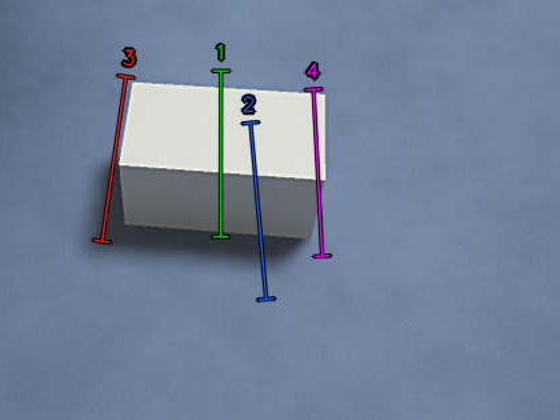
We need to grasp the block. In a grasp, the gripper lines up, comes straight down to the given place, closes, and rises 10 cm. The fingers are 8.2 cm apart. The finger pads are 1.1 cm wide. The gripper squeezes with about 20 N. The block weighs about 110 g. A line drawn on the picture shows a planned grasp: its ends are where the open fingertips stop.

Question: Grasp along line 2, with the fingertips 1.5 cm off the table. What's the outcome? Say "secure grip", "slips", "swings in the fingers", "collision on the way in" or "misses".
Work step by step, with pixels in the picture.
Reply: Open fingertips: (266, 299) and (250, 122)
Way in: clear.
The fingers overlap it by 2.5 cm from their tips.
Width at the pads: 4.3 cm
Once gripped, the pads press on it about 15° from head-on.
Weight: about 110 g
Center of mass: (222, 161), 1.3 cm horizontally from the middle of where it's gripped
The pads can hold that.
Answer: secure grip
